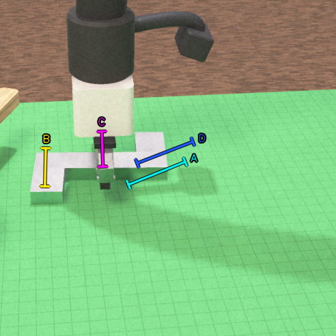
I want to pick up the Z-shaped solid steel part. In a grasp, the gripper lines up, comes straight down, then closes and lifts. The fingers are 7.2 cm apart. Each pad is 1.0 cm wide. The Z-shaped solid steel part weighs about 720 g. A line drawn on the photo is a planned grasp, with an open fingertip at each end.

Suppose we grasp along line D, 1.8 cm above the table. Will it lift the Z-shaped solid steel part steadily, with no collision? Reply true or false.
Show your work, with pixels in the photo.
Open fingertips: (137, 163) and (192, 141)
Way in: clear.
Between the pads: nothing. They close 0.4 cm short of it.
Answer: false
